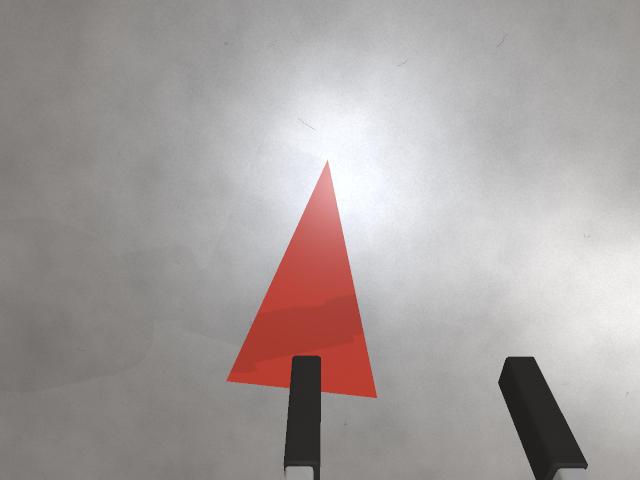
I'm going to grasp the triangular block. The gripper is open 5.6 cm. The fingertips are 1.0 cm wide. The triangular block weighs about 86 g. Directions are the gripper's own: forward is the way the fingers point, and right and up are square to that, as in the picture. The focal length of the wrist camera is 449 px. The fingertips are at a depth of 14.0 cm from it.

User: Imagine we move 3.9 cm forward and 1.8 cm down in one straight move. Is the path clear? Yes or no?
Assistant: No

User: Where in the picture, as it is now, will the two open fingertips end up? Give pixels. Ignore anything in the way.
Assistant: (322, 323) and (460, 323)

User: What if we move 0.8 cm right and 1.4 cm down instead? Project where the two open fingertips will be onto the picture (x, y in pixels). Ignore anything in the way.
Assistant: (345, 397) and (516, 398)
